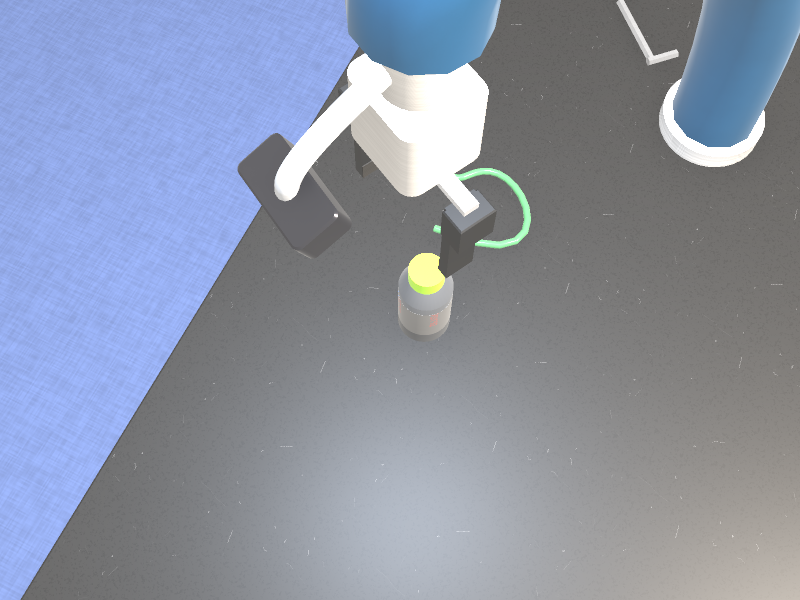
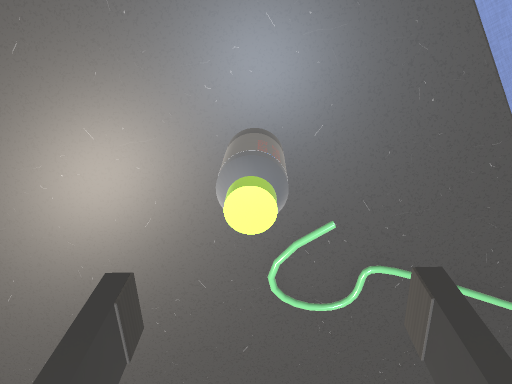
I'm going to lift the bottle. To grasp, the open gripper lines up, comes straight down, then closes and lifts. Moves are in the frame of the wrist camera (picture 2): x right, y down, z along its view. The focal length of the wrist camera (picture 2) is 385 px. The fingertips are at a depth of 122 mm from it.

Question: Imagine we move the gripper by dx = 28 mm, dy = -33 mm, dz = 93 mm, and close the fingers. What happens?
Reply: A finger hits the bottle on the way in.

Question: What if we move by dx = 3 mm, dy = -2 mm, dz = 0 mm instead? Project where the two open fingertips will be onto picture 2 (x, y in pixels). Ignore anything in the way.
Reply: [149, 295] and [417, 290]

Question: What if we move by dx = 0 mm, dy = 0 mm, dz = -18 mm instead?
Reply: [119, 319] and [434, 314]

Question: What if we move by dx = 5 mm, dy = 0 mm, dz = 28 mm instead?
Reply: [173, 280] and [391, 276]
